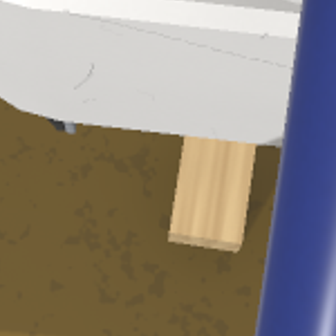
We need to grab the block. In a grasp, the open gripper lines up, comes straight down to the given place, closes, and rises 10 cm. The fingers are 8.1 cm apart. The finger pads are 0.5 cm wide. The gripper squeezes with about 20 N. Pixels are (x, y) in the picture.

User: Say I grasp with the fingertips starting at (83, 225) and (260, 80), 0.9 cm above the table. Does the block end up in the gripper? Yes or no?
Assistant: No
